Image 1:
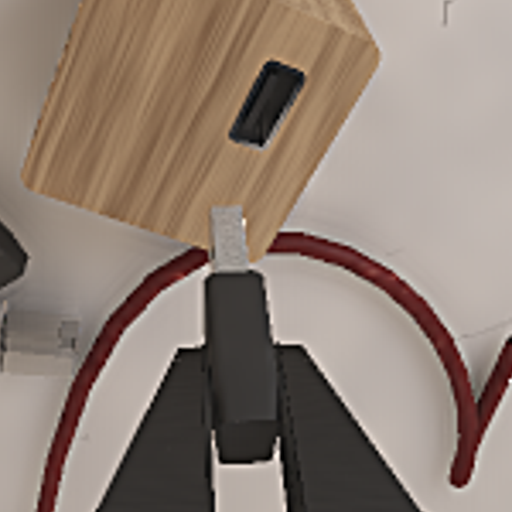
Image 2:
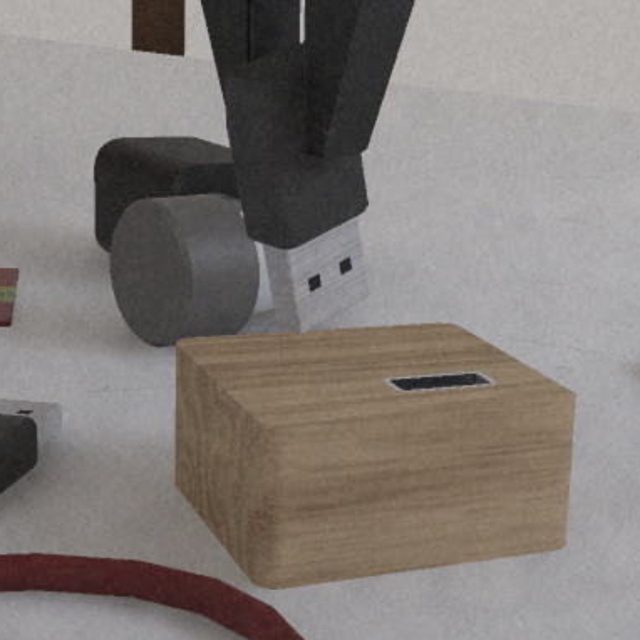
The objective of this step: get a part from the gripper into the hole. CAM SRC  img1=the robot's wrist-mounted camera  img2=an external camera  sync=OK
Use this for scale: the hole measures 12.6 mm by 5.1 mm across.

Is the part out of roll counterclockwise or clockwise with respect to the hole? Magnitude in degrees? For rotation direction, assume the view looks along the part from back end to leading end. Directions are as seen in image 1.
counterclockwise, 24 degrees

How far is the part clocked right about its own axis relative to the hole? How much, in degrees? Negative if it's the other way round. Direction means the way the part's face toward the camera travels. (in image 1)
-24

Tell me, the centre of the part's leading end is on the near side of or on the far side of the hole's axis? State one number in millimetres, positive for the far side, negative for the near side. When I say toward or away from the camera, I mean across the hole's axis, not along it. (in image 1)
13.9

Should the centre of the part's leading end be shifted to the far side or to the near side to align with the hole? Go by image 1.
near side

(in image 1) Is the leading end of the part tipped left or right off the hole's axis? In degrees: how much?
0 degrees

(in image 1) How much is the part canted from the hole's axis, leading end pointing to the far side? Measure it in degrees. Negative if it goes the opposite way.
-17

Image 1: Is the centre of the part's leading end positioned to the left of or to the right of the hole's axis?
left

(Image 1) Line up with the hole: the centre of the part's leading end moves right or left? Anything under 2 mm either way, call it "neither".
right

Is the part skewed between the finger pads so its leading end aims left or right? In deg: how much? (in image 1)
left, 2 degrees
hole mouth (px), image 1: x=266, y=107
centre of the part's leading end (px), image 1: x=224, y=231
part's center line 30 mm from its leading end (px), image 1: x=245, y=423
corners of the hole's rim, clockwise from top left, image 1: x=269, y=64, x=301, y=77, x=263, y=147, x=232, y=135
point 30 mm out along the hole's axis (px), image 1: x=290, y=223
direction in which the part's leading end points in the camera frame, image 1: [-0.07, -0.76, 0.64]
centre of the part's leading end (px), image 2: x=324, y=311
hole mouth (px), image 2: x=440, y=382
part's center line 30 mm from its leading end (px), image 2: x=285, y=82
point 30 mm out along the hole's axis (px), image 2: x=451, y=154
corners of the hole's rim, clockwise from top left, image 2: x=388, y=380, x=476, y=373, x=492, y=383, x=403, y=390
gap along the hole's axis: 10.4 mm
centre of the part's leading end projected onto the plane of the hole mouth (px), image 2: x=321, y=391
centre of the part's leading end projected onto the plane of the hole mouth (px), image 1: x=221, y=192

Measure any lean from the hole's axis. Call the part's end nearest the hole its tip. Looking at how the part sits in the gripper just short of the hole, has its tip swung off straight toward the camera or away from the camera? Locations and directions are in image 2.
Its tip has swung 14° away from the camera.

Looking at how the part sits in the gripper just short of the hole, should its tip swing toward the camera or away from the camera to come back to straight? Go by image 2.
Its tip should swing 14° toward the camera.
